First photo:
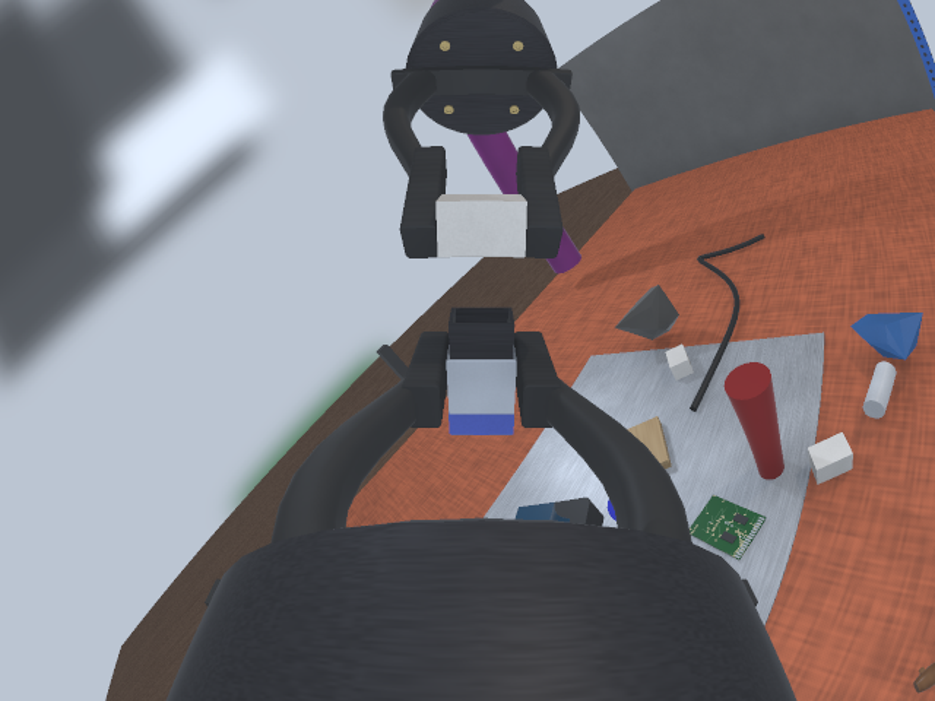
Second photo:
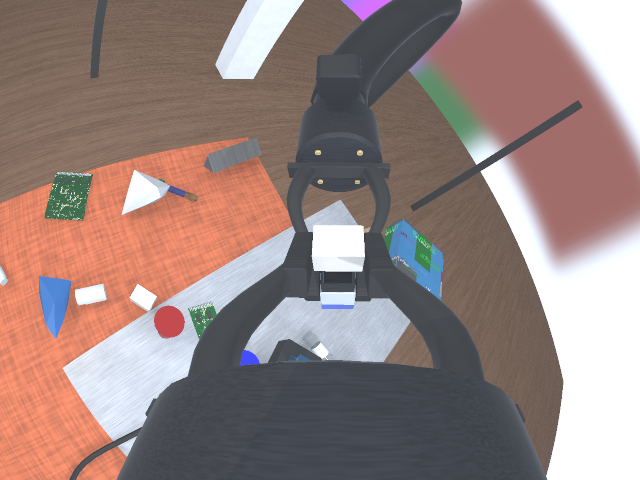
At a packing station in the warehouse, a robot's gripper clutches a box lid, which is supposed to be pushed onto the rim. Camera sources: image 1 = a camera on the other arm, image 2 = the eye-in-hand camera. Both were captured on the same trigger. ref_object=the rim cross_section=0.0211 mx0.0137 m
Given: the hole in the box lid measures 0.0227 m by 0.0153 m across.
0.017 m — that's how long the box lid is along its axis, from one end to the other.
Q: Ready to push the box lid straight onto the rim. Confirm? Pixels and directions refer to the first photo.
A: Yes. It's lined up and straight, so slide it straight on.

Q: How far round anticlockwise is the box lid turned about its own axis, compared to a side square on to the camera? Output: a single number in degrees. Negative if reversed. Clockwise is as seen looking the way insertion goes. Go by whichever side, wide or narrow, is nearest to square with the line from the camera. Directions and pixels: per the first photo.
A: 0

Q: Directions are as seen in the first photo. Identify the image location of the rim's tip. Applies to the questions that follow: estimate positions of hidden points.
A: (481, 315)

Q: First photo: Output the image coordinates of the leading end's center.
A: (481, 249)

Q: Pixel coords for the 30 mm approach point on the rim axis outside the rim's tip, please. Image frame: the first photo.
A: (481, 226)

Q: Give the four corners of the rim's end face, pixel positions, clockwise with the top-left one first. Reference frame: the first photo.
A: (451, 307), (511, 307), (514, 324), (448, 324)

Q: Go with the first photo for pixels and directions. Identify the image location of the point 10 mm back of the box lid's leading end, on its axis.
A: (481, 218)

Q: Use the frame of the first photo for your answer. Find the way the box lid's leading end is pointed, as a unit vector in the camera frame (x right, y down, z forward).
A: [0.00, 0.88, 0.48]

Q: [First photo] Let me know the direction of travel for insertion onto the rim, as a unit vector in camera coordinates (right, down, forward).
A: [0.00, 0.88, 0.48]

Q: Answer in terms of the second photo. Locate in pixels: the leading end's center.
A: (338, 256)

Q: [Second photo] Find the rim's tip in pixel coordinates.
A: (338, 274)

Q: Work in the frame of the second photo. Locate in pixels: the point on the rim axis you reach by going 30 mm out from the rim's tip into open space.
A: (338, 249)

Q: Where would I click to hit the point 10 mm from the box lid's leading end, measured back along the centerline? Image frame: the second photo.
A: (338, 247)

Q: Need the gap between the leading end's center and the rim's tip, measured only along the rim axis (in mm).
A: 22.4

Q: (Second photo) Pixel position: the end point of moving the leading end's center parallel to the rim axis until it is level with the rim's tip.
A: (338, 274)

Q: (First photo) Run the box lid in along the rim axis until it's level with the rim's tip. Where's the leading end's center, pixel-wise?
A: (481, 315)

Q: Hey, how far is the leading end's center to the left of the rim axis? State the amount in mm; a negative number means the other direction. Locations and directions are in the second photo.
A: 0.0
